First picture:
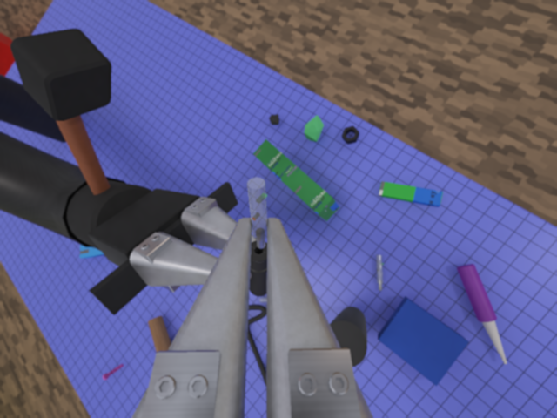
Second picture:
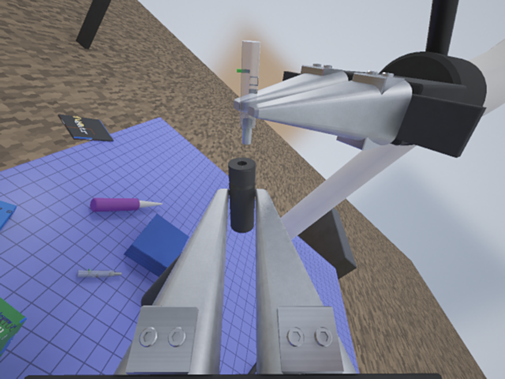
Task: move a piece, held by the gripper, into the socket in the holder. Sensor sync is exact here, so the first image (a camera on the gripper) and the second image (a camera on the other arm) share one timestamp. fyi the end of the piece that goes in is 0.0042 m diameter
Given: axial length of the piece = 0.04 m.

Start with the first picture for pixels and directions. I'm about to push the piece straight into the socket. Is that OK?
Not yet. Swing the piece's tail end 2° to the right, pivoting on its tip. Shift the piece 1.2 mm to the left and 3.4 mm further from the camera. Then guide it straight in.
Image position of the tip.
(261, 245)
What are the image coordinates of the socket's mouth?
(258, 250)
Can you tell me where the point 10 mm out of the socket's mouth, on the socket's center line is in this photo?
(258, 238)
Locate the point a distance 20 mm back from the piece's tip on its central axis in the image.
(259, 218)
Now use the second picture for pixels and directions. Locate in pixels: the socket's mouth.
(242, 163)
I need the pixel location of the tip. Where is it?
(246, 142)
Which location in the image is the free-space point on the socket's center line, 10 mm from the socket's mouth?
(241, 143)
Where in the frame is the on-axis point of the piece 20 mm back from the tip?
(248, 98)
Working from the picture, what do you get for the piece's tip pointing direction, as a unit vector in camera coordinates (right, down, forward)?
[-0.06, 0.83, 0.55]
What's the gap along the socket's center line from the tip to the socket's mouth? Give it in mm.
8.9 mm
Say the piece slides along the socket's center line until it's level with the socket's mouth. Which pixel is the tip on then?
(246, 160)
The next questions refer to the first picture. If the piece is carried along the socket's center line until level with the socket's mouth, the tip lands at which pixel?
(261, 255)
